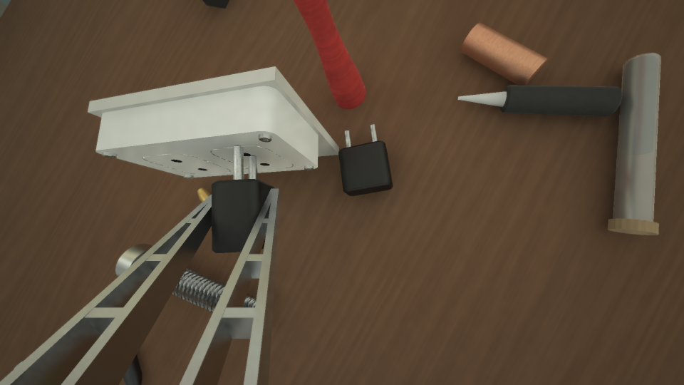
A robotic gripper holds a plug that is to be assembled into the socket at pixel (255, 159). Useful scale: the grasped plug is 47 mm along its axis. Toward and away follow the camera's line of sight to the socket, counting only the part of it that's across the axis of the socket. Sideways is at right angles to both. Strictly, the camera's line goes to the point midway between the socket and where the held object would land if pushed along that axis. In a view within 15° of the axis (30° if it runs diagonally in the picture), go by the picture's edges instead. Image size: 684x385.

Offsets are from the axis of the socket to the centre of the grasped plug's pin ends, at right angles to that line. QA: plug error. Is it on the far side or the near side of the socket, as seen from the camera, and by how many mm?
Near side, 16 mm

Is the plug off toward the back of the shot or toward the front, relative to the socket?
Toward the front

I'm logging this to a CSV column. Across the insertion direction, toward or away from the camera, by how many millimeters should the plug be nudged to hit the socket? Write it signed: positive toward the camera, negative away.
-16

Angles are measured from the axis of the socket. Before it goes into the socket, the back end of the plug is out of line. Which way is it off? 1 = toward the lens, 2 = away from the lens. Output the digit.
2

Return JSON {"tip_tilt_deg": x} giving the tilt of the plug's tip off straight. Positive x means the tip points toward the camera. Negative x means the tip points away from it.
{"tip_tilt_deg": 3}

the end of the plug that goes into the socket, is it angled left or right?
left

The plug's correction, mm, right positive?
5 mm

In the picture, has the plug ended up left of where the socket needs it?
Yes

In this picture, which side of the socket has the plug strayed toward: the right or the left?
It has strayed toward the left.
